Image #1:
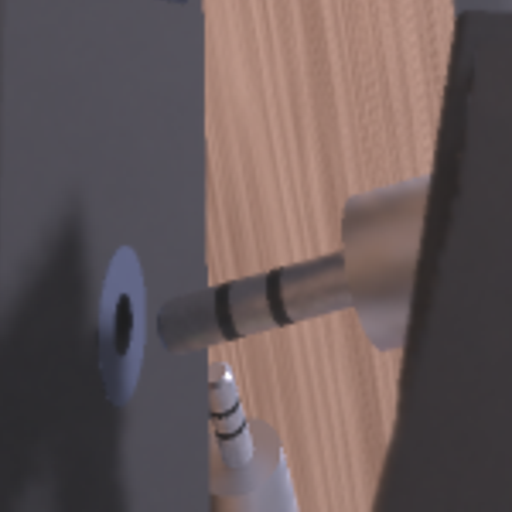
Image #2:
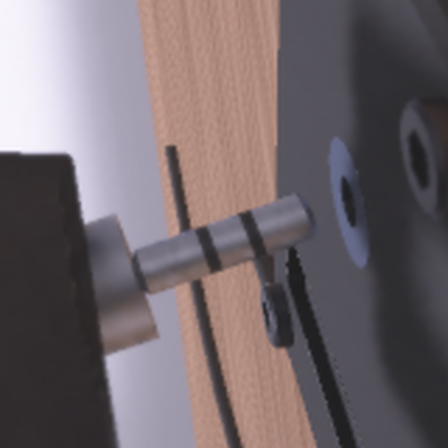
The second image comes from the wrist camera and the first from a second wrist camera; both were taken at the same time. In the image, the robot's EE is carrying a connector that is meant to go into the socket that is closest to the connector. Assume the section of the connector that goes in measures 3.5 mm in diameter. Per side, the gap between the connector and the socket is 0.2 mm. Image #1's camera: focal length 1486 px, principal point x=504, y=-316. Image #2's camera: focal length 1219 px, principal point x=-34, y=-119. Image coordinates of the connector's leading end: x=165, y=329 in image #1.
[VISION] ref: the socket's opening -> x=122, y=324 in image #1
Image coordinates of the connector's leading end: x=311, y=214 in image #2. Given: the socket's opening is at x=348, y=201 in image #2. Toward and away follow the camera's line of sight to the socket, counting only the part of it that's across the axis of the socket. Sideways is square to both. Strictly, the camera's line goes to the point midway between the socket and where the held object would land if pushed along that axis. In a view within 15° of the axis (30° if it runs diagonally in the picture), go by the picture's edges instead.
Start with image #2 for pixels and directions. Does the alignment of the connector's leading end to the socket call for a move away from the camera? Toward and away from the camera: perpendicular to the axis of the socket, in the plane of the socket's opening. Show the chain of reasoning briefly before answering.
Image #2: tip at x=311, y=214, socket at x=348, y=201
Image #1: tip at x=165, y=329, socket at x=122, y=324
Let g be the gap along the axis, d the offset away from image #2's camera, and s the offset downward in image #2
s ≈ 0.6 mm
In image #2 it looks 2.9 mm out along the axis: 0.98 g + 0.22 d = 2.9
In image #1 it looks 0.4 mm across the axis (down is positive): -0.84 d - 0.55 s = 0.4
Solving: g = 3.2 mm, d = -0.9 mm
Final answer: Yes
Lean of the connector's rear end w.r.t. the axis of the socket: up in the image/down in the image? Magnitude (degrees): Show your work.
Tip at x=311, y=214
10 mm back along its center line: x=186, y=257
If it were straight, that would be at x=179, y=229
The difference has a component of 28.3 px down in the image
At about 13.78 px/mm, that's 28.3 / 13.78 = 2.1 mm
Its rear end leans asin(2.1 / 10) = 12° that way, so its tip points up in the image
Final answer: 12° down
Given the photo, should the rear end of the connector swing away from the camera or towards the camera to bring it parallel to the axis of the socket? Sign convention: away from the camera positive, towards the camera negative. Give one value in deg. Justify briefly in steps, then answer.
If it were straight, the connector would be seen about 79° from end-on
It's seen about 84° from end-on
Its rear end leans 84 - 79 = 5° away from the camera, so its tip points towards the camera
Final answer: -5
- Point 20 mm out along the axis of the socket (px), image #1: x=425, y=304
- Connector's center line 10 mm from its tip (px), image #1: x=310, y=288
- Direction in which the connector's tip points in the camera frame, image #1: [-0.95, 0.30, 0.09]
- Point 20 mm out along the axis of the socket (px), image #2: x=88, y=232
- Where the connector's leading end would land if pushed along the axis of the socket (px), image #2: x=352, y=209
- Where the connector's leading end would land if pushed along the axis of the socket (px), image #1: x=117, y=332
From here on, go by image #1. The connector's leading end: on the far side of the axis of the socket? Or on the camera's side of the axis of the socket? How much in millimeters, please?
1.0 mm to the camera's side
